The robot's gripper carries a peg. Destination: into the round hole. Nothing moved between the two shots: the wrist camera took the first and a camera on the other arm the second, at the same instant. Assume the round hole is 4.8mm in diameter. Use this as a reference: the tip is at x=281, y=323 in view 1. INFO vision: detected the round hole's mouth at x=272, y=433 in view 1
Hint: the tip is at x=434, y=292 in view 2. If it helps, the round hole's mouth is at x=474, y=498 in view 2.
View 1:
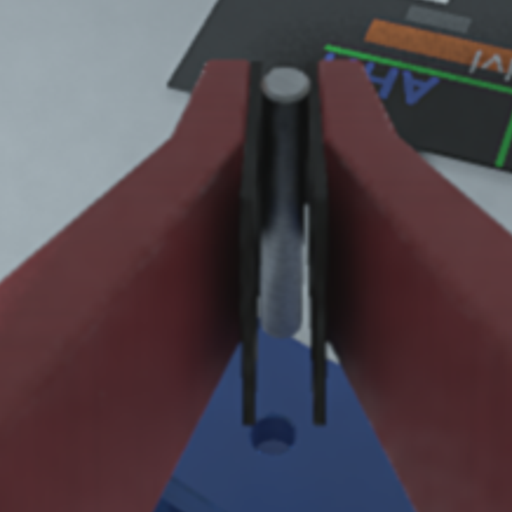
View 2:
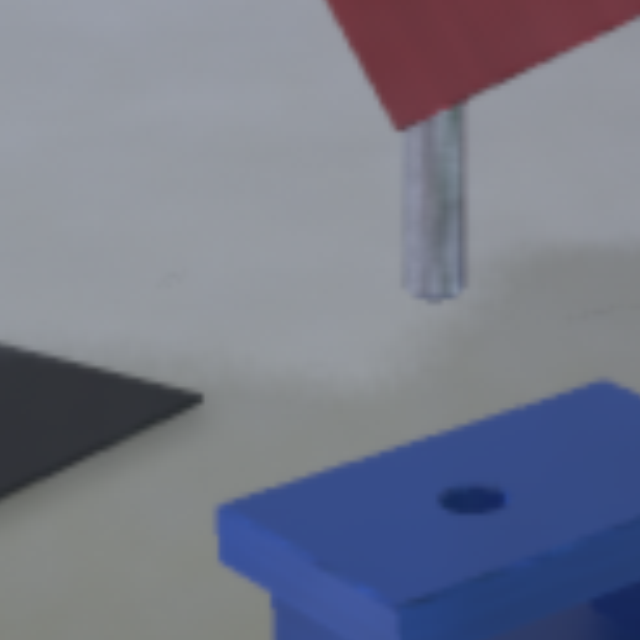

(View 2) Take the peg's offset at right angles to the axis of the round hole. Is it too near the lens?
No
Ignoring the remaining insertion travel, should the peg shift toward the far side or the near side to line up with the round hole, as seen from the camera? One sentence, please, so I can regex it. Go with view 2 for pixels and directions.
It should shift toward the near side.
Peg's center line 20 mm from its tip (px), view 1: x=283, y=195
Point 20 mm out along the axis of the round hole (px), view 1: x=272, y=310
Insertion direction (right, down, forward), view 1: [0.00, 0.82, 0.58]
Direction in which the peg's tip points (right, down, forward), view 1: [-0.01, 0.79, 0.62]
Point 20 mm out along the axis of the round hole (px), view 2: x=461, y=228
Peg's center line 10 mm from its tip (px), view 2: x=435, y=154
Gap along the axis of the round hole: 14.9 mm
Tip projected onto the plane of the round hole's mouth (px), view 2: x=444, y=490
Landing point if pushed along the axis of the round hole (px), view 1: x=281, y=413
